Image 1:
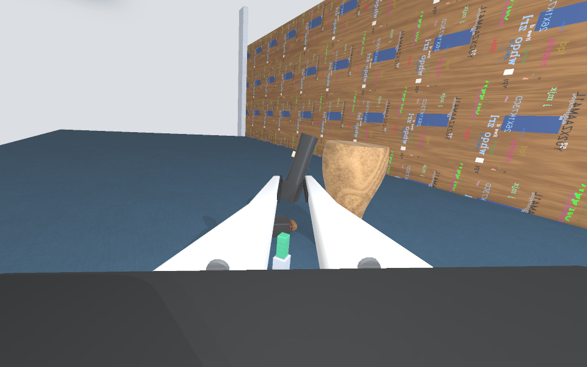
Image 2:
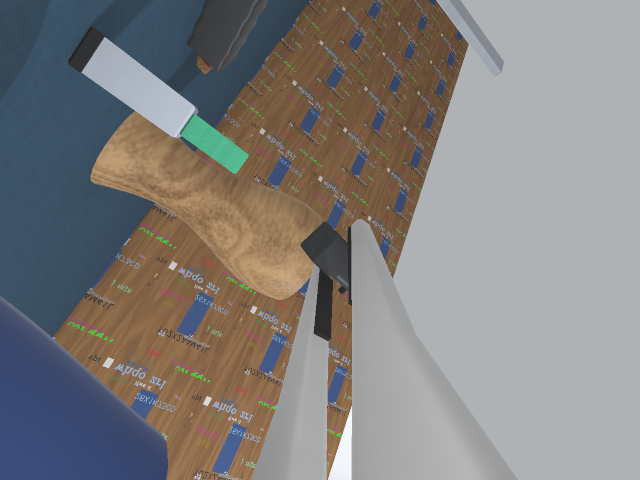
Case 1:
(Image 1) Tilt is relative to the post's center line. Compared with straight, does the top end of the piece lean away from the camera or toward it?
away

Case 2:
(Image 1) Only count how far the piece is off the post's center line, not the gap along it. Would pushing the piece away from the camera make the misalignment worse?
No

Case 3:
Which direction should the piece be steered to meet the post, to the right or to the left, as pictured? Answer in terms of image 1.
It should be steered to the left.

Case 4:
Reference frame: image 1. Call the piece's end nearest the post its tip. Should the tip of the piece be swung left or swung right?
It should be swung right.

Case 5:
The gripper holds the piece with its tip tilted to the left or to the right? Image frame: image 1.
The tip is tilted to the left.

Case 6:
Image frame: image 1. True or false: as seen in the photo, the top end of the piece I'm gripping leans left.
False
